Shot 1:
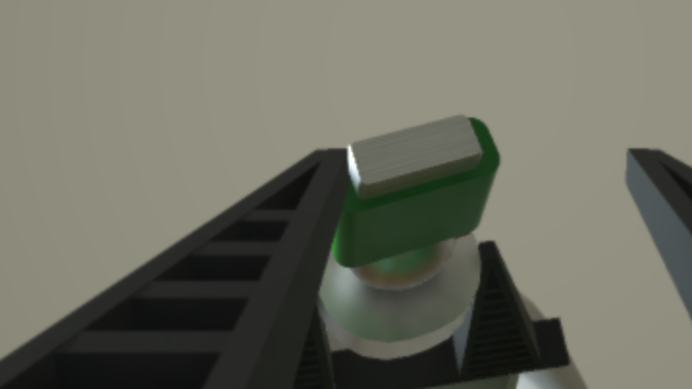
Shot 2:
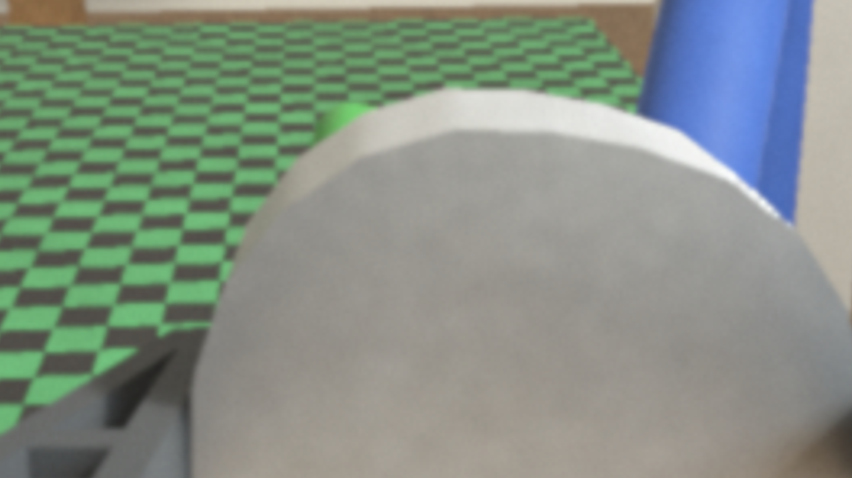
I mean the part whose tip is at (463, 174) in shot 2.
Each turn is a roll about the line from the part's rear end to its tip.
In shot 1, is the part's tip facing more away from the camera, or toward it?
toward

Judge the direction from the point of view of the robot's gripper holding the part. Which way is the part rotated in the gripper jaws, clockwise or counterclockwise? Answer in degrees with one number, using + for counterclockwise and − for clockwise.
-11

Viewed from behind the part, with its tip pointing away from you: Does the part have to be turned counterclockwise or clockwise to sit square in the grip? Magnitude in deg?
11° counterclockwise

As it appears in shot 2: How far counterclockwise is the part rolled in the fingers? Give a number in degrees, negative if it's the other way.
-11
